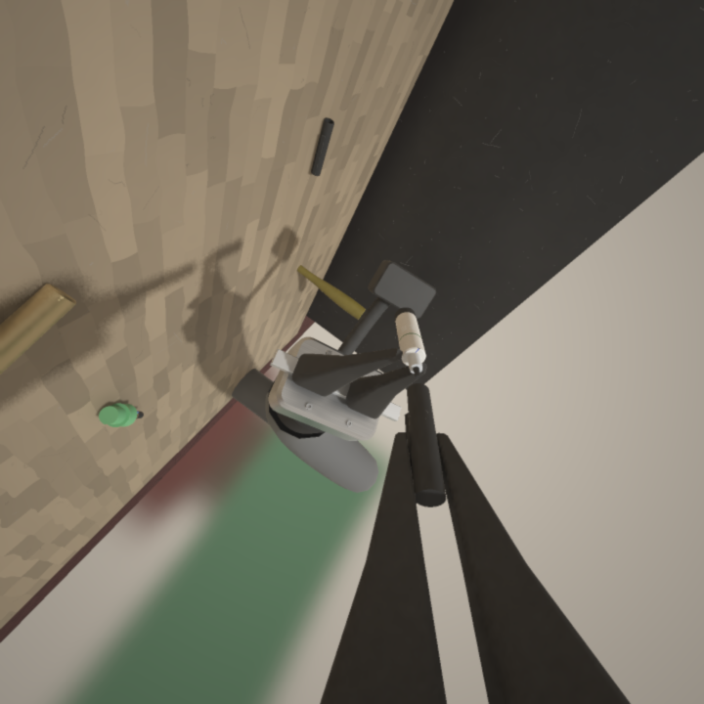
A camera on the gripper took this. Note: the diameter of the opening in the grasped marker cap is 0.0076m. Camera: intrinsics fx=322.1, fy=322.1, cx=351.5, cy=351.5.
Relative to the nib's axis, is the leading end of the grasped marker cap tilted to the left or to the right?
Right
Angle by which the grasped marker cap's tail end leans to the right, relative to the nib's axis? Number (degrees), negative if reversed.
-3
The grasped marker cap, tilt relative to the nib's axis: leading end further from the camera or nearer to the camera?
Further
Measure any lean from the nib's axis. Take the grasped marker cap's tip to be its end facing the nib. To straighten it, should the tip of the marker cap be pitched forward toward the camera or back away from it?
The tip should be pitched forward toward the camera.
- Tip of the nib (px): [417, 377]
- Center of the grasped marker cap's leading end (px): [418, 391]
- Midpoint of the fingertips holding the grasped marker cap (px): [420, 436]
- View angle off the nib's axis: 42°
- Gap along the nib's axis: 9 mm
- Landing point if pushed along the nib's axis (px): [415, 378]
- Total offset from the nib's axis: 1 mm
